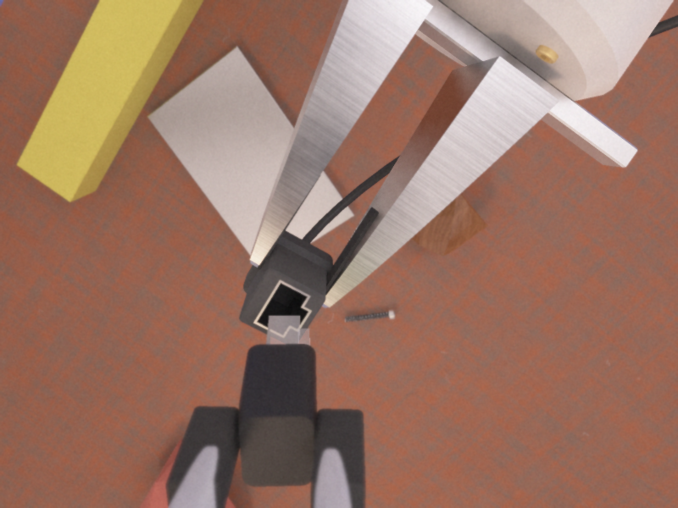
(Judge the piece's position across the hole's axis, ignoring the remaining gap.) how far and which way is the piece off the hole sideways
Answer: 2 mm right
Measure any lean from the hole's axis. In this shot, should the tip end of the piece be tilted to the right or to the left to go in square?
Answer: It should be tilted to the right.
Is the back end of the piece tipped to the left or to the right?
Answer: right
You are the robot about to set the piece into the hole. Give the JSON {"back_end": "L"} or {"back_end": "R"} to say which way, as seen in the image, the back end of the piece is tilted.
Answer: {"back_end": "R"}
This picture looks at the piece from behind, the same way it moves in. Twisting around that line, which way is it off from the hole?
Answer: Counterclockwise.
